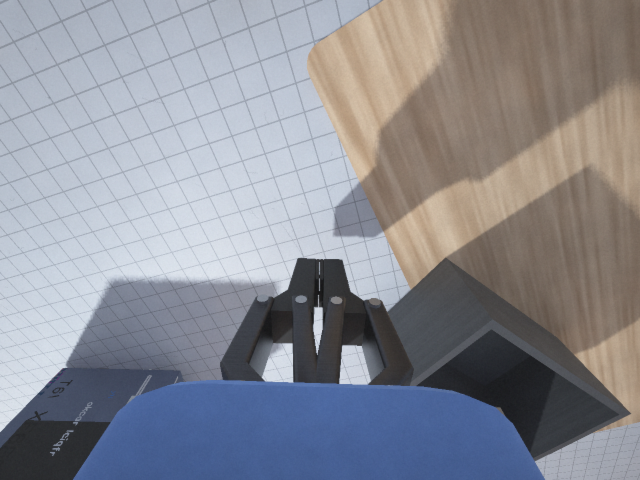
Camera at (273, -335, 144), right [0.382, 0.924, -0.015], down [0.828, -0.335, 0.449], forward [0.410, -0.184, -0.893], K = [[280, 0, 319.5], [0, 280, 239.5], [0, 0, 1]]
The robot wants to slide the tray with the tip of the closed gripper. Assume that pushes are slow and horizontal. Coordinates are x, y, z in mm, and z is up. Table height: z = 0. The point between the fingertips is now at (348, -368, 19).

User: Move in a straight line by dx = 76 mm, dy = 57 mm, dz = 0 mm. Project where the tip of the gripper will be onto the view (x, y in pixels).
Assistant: (455, 341)

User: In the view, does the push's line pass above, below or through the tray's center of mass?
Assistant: Through it

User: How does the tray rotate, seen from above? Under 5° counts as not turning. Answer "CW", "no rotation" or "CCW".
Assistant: no rotation
